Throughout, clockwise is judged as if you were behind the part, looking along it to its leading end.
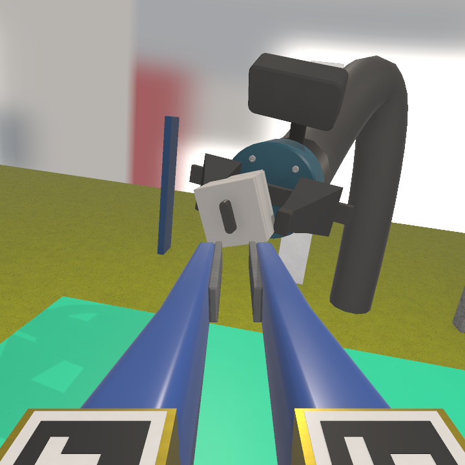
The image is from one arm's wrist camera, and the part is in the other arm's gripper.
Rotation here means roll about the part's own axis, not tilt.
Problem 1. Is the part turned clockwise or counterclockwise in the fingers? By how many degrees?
25 degrees clockwise

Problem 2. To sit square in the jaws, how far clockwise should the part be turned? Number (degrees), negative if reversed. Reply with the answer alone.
-25

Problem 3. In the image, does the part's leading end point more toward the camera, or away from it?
Toward
